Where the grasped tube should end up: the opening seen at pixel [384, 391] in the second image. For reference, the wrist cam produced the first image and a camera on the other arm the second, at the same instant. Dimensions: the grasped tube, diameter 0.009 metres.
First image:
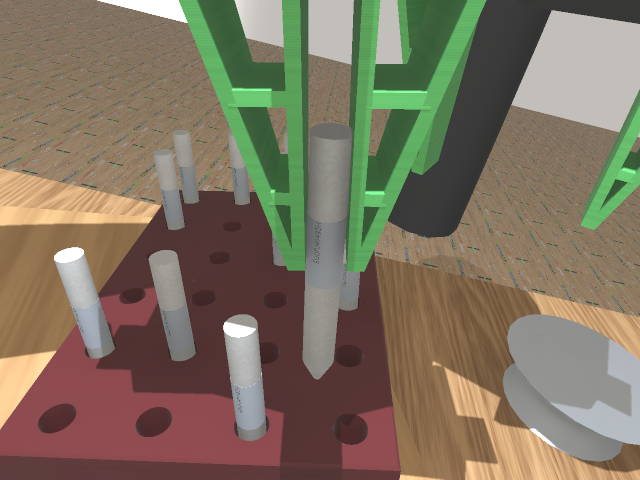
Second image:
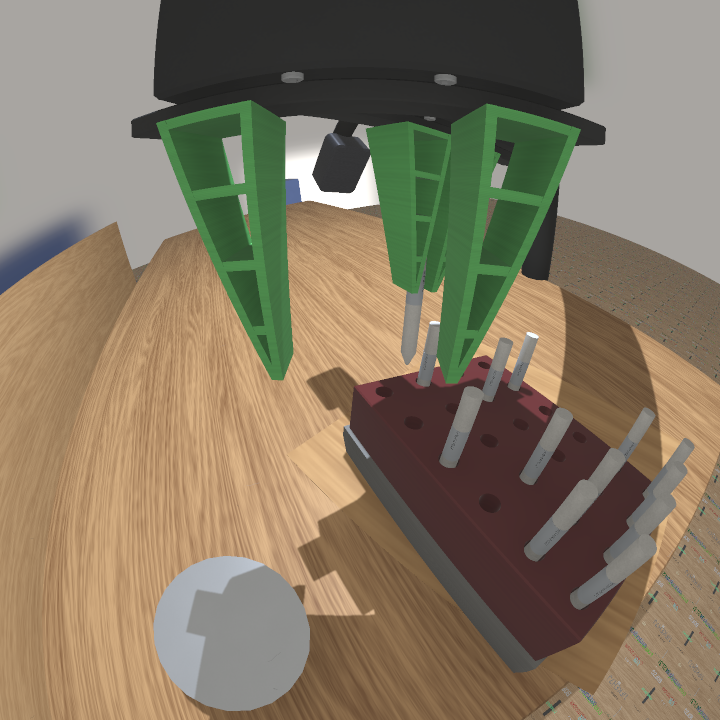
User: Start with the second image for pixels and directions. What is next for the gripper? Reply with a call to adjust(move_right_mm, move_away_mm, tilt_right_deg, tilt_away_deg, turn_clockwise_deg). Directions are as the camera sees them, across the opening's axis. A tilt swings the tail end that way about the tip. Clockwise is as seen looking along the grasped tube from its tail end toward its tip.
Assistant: adjust(-10.4, -4.4, 4, -1, 0)
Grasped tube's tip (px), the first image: [317, 376]
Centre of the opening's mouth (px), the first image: [350, 428]
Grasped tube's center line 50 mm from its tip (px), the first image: [325, 238]
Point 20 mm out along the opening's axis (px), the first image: [353, 385]
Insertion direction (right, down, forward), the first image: [-0.01, 0.85, 0.53]
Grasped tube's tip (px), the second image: [406, 363]
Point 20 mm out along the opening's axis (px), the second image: [389, 364]
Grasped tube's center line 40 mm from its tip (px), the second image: [414, 299]
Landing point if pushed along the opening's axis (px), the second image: [401, 390]
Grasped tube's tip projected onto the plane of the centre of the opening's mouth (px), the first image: [316, 418]

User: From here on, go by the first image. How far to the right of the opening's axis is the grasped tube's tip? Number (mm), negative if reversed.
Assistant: -10.9

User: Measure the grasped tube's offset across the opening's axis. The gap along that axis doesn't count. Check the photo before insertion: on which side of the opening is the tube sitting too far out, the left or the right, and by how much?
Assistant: The left, 10.9 mm
